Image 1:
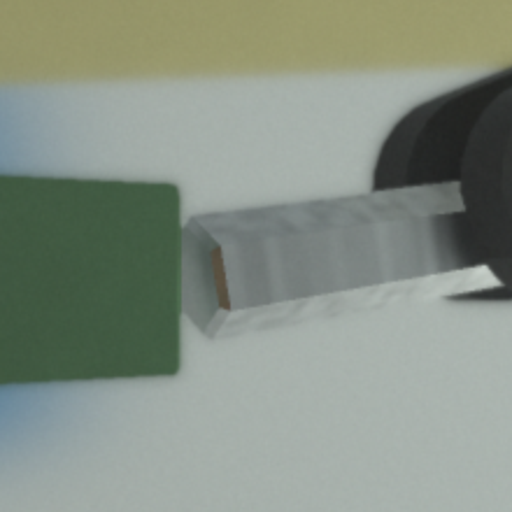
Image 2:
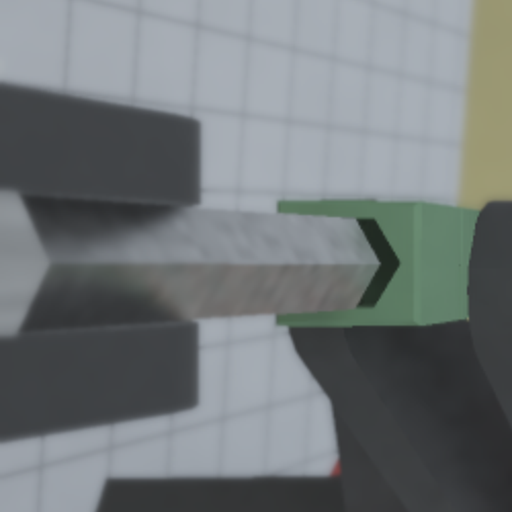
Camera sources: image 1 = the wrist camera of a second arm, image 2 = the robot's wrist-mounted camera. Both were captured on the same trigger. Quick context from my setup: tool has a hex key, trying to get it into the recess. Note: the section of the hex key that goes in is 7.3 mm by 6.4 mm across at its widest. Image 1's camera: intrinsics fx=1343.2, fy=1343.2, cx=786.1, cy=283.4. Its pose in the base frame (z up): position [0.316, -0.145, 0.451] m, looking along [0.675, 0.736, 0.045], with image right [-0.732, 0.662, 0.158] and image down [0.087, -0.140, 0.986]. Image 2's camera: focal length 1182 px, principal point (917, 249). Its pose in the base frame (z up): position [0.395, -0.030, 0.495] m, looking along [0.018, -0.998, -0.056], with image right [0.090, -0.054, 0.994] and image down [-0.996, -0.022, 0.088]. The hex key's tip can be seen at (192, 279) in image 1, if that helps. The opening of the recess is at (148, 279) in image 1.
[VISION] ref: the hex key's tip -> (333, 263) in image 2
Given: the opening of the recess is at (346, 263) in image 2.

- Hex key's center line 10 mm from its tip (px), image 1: (352, 254)
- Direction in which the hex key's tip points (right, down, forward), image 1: [-0.67, 0.16, -0.73]
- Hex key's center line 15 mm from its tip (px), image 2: (186, 263)
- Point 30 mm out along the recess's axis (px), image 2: (93, 263)
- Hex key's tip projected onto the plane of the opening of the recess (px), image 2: (347, 263)
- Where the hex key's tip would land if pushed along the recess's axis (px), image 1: (148, 279)

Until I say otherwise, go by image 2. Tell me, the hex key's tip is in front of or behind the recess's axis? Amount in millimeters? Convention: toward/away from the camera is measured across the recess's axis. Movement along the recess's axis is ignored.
0.0 mm

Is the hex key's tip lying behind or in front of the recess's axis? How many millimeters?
0.0 mm

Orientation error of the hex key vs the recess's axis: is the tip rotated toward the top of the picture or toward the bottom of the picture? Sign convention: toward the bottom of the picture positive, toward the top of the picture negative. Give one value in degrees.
0

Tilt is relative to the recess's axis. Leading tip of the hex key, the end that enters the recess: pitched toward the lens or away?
Toward the lens

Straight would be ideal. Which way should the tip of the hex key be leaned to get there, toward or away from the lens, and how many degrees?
Away from the lens, 9°
